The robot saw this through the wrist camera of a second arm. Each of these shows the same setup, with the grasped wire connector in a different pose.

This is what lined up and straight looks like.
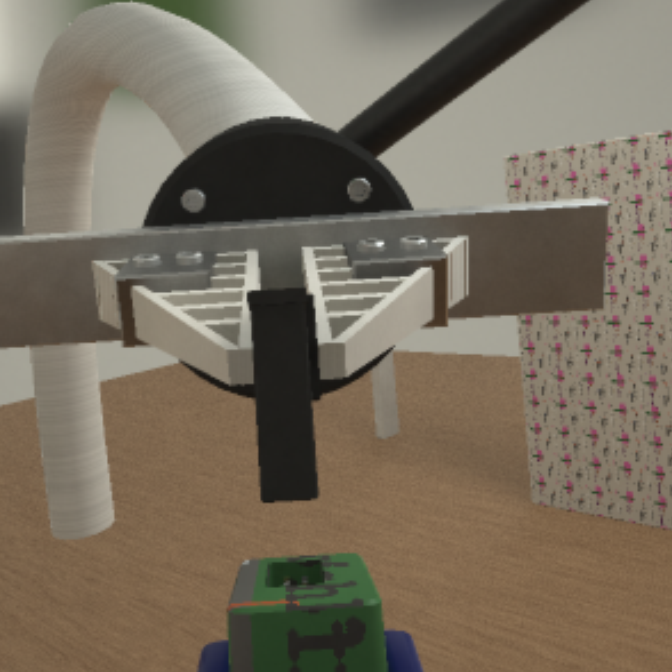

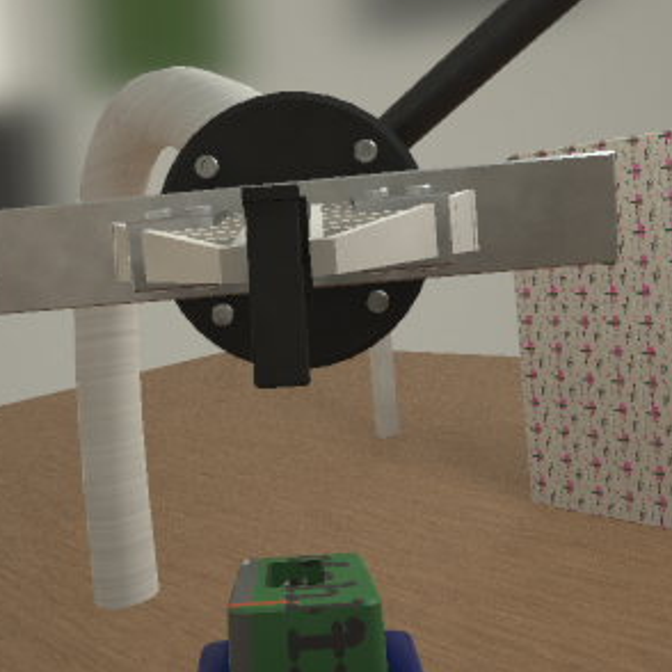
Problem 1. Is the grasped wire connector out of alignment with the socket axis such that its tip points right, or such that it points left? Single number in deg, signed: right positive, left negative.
0
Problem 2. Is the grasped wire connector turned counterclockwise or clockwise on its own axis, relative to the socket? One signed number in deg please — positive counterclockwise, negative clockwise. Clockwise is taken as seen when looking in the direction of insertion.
0
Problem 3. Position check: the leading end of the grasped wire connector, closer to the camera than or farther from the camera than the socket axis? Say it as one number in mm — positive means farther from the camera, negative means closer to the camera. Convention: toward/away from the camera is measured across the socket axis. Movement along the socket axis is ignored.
0.0
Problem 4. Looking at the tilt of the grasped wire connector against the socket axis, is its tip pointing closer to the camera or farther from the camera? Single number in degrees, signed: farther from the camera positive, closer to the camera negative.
0
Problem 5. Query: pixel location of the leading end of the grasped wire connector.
(283, 386)
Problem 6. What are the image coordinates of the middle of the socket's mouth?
(294, 572)
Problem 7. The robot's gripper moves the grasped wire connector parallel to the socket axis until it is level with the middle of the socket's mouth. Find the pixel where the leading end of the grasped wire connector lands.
(294, 572)

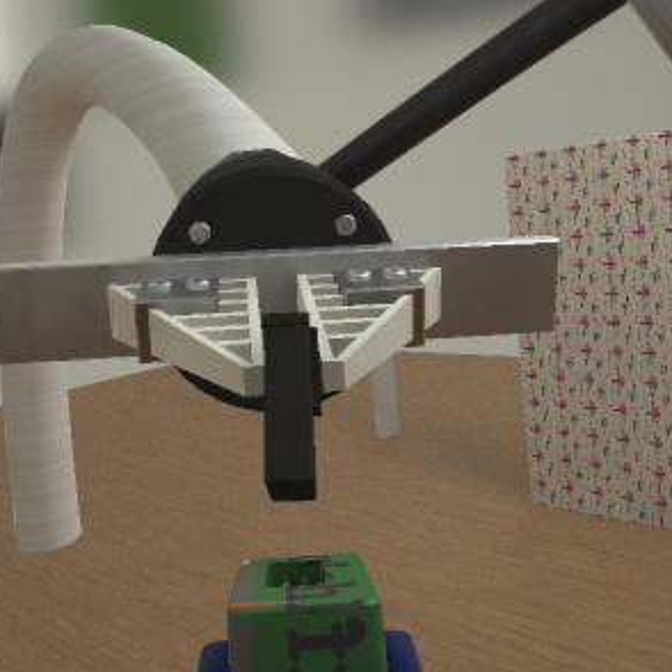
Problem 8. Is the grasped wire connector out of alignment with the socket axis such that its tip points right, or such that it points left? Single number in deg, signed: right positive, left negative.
-2
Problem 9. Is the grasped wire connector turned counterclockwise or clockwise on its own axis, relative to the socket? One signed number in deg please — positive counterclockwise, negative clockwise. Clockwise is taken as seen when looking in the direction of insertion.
-2
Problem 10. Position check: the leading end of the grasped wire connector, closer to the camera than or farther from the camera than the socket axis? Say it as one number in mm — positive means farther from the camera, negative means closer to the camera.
+12.6
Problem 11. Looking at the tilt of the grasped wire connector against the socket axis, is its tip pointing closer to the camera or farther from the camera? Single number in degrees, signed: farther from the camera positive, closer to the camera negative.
-21
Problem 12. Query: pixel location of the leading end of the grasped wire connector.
(291, 491)
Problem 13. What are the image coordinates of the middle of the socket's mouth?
(294, 572)
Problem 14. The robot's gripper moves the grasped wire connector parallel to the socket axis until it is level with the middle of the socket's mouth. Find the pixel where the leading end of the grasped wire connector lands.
(295, 552)

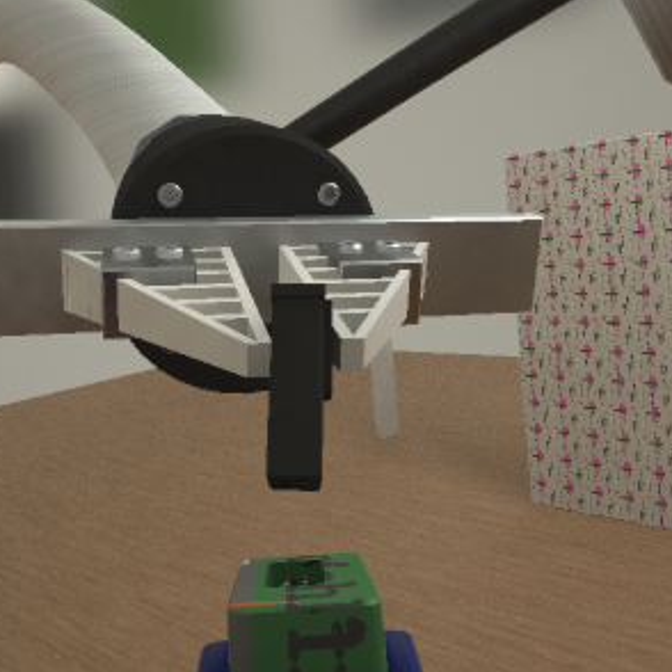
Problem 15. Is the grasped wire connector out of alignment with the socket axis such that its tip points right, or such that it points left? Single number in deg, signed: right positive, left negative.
-5
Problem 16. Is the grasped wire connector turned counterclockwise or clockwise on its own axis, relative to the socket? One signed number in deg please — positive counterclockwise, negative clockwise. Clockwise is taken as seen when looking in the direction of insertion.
-1
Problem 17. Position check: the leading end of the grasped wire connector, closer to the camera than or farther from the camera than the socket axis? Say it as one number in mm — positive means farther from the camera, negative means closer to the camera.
+1.3
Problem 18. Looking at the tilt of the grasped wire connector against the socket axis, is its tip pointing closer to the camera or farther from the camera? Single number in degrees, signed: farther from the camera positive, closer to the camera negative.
-14
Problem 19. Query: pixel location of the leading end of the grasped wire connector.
(294, 484)
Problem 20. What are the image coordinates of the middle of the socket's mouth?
(294, 572)
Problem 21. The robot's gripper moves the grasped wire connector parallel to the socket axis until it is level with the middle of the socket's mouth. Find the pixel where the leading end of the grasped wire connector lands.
(300, 570)

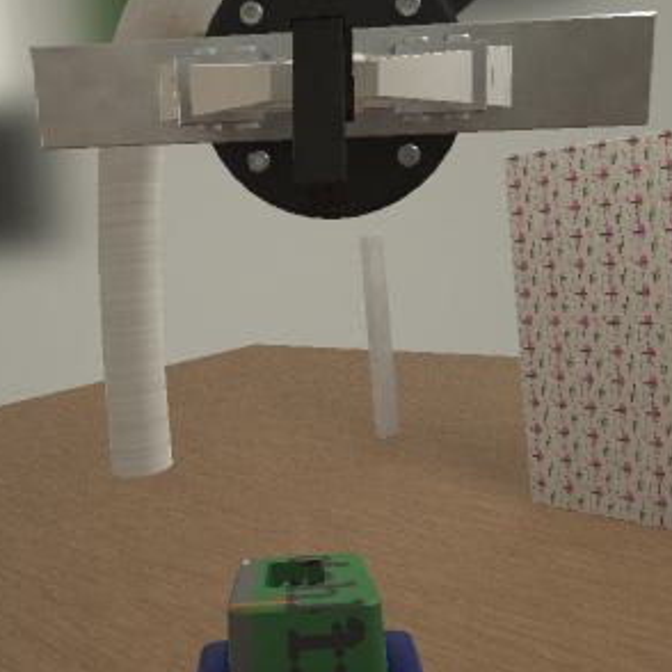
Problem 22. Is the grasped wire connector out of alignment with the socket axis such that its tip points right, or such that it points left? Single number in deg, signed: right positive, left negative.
-3
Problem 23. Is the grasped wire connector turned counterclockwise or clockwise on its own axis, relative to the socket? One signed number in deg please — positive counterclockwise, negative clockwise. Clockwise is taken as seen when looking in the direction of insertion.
-5
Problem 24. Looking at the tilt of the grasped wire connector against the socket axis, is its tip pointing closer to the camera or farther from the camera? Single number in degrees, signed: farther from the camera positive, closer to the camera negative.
0
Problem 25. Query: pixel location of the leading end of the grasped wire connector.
(321, 197)
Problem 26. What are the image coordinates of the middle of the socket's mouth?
(294, 572)
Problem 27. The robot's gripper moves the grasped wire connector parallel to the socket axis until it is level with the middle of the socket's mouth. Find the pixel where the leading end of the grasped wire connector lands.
(351, 569)

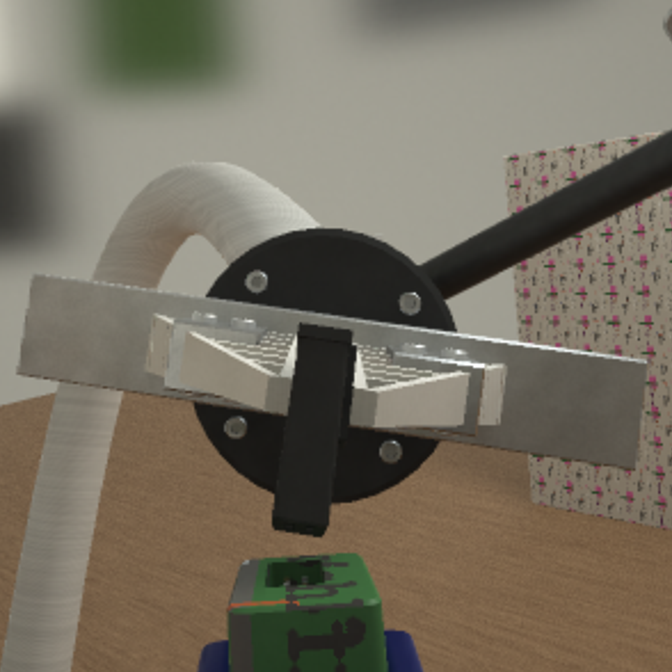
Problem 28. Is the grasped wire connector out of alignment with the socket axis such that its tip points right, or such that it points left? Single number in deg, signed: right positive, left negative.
-12
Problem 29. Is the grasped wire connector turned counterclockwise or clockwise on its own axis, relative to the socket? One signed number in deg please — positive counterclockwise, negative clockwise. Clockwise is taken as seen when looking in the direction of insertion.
0
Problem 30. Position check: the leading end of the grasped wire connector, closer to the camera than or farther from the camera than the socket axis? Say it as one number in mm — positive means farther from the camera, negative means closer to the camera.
+1.7
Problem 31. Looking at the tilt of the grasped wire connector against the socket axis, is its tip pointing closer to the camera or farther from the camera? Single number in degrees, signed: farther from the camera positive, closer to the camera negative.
-16
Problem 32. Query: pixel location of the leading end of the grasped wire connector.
(298, 528)
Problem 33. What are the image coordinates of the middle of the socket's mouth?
(294, 572)
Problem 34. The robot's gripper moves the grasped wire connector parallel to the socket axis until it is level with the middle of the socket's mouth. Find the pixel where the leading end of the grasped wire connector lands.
(301, 569)

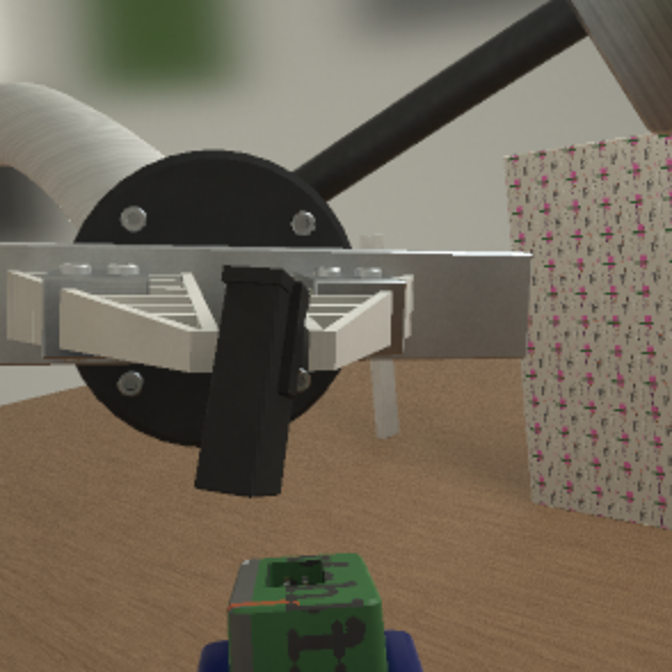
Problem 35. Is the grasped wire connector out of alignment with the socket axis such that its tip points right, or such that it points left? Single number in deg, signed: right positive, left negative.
-11
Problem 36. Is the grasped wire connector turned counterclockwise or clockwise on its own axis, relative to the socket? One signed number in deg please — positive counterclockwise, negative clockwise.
-15
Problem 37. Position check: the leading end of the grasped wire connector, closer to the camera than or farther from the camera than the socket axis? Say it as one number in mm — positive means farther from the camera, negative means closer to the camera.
-8.1
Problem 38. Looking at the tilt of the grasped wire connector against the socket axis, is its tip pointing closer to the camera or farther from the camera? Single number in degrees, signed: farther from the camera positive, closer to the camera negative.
-3
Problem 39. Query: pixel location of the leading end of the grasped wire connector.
(239, 492)
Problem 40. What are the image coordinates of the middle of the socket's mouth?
(294, 572)
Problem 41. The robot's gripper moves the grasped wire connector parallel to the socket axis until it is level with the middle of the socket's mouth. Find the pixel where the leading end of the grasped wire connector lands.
(244, 592)

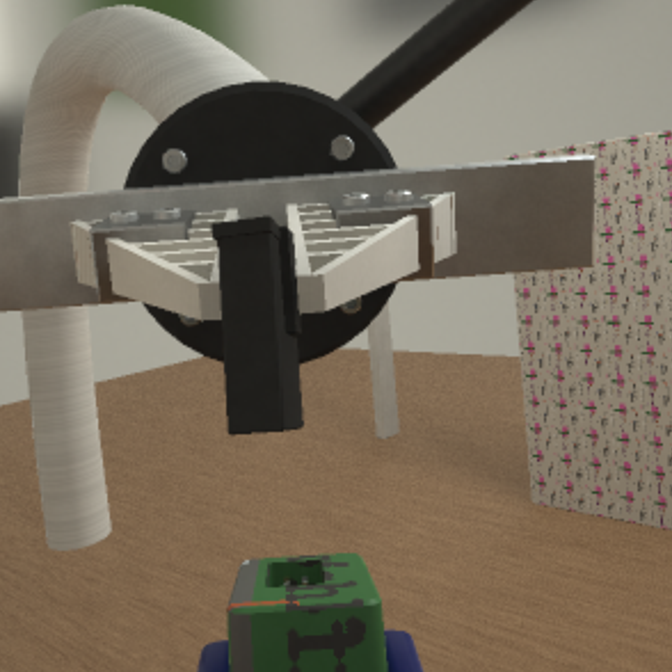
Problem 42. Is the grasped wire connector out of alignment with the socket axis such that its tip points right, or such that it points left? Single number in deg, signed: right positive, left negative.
+1
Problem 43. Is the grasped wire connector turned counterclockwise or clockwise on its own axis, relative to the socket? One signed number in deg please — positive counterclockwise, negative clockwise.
-12
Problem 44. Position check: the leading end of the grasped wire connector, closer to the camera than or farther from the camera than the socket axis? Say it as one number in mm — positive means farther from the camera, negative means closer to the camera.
-4.8
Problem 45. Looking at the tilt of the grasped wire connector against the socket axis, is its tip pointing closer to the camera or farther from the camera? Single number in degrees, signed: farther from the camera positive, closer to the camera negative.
-1
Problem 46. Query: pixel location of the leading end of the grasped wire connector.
(268, 431)
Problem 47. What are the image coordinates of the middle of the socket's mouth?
(294, 572)
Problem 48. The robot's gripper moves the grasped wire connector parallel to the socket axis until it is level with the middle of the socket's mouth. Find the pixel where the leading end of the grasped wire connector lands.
(276, 583)
